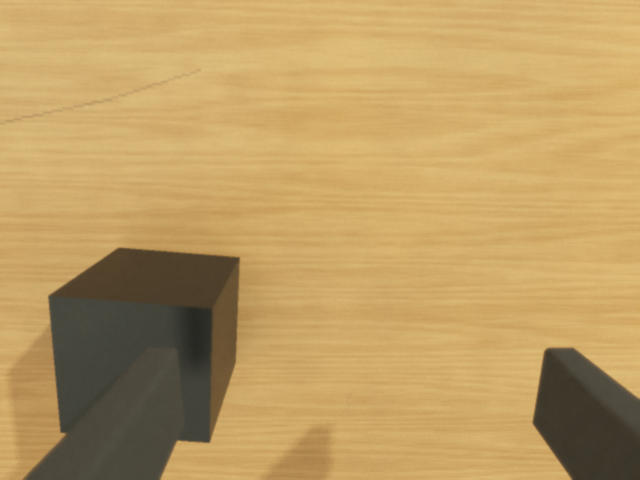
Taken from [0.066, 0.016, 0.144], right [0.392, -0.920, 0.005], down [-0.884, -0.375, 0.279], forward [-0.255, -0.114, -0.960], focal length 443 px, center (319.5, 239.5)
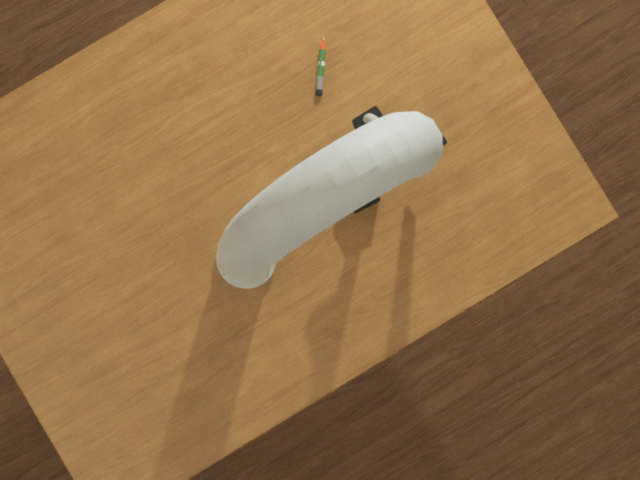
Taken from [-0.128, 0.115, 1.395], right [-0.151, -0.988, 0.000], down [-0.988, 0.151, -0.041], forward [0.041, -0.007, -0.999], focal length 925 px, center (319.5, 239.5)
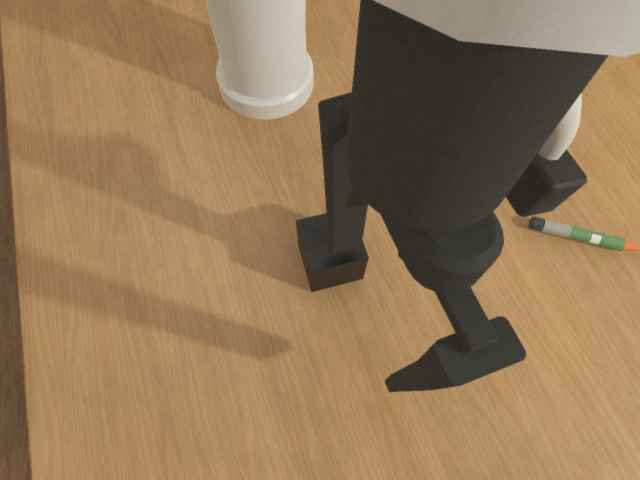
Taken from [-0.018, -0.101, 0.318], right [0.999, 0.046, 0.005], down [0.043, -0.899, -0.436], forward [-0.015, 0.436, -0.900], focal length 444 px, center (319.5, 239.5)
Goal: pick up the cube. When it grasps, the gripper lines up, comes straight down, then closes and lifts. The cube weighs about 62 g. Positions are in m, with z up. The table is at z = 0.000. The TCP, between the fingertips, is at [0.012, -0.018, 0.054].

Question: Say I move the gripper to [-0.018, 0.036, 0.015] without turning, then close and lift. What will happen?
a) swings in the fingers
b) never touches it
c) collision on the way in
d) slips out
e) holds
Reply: e

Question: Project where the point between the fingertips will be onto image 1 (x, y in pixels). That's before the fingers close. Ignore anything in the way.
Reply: [157, 334]

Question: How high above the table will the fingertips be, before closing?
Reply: 0.015 m

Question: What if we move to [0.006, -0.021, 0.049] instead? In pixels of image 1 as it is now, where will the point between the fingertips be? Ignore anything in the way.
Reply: [358, 399]

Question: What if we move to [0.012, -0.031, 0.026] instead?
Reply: [392, 347]
